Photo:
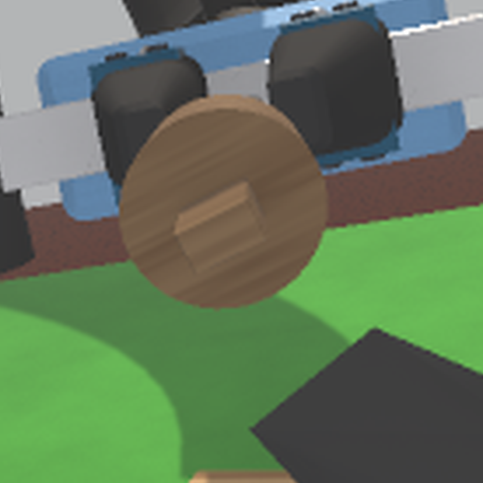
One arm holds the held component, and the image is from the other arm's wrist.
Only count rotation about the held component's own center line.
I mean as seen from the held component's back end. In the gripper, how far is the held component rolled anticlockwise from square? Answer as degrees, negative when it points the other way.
-15.4
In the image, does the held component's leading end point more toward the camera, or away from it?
Toward
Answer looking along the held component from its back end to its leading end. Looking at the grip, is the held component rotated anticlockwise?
No
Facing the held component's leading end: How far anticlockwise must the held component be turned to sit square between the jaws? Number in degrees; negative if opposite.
-15.4
